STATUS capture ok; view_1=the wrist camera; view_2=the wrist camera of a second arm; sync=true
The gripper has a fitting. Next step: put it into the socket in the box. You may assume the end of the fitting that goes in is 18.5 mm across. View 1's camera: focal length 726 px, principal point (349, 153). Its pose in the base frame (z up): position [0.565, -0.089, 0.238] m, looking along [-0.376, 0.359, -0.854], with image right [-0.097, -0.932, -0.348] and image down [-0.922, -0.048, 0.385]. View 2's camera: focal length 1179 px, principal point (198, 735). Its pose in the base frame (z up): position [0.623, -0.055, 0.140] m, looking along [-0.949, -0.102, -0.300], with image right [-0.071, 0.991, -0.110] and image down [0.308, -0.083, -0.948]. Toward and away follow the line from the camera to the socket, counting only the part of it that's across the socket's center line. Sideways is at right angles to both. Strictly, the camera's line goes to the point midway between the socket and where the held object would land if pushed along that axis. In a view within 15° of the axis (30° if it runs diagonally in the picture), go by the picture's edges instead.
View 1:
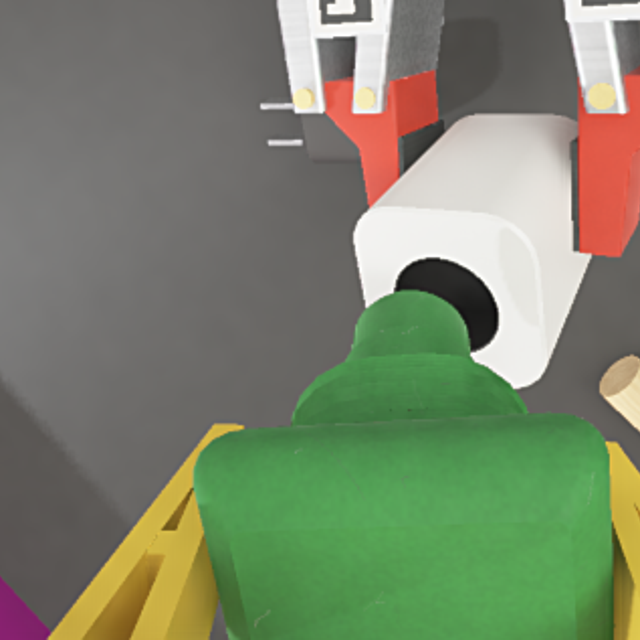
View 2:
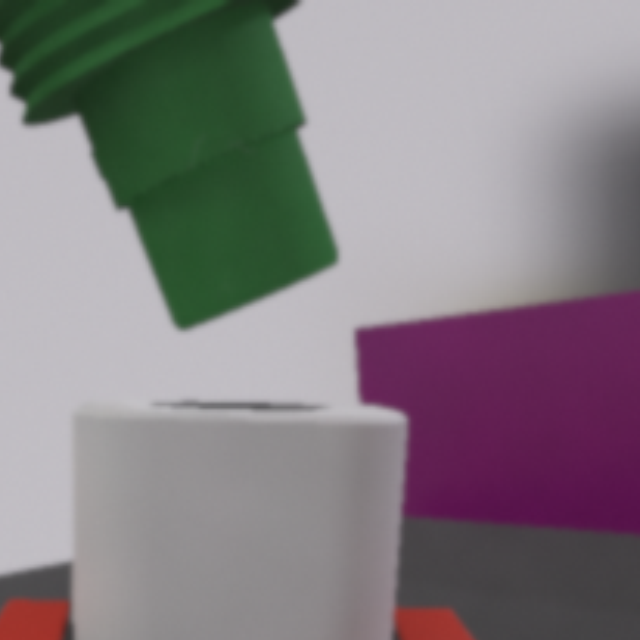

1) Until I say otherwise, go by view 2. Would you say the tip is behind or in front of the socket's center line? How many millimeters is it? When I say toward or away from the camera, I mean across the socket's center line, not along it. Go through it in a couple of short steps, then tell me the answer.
View 2: tip at (258, 297), socket at (239, 405)
View 1: tip at (411, 338), socket at (445, 306)
Let g be the gap along the axis, d the offset away from view 2's camera, and s the offset to the right in view 2
s ≈ 1.6 mm
In view 2 it looks 10.9 mm out along the axis: 1.0 g + 0.04 d = 10.9
In view 1 it looks 7.4 mm out along the axis: 0.65 g + 0.65 d + 0.39 s = 7.4
Solving: g = 10.9 mm, d = -0.5 mm
Answer: In front, 0.5 mm
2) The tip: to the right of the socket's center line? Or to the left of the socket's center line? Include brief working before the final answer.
Tip at (258, 297), socket at (239, 405)
Gap along the axis ≈ 10.9 mm
Pushed straight in, it lands at (254, 406)
Its miss has a component of 15.2 px to the right
Scale that way ≈ 9.31 px/mm
Offset = 15.2 / 9.31 = 1.6 mm
Answer: Right
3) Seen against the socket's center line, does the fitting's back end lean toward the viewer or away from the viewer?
Toward
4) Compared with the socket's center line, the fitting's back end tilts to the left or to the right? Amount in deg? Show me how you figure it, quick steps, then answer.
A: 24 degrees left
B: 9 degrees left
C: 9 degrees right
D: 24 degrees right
Tip at (258, 297)
20 mm back along its center line: (184, 96)
If it were straight, that would be at (265, 81)
The difference has a component of 80.6 px to the left
At about 10.1 px/mm, that's 80.6 / 10.1 = 8.0 mm
Its back end leans asin(8.0 / 20) = 24° that way, so its tip points to the right
Answer: A
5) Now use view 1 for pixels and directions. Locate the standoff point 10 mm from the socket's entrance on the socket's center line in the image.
(422, 340)
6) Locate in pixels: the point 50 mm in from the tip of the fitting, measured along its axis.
(407, 619)
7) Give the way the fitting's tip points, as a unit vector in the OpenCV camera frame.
[0.09, -0.30, 0.95]
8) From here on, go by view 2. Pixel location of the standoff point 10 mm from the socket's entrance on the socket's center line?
(242, 306)
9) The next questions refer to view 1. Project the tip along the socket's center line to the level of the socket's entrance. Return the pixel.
(435, 302)
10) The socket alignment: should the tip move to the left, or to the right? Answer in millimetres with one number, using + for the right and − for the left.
1.7
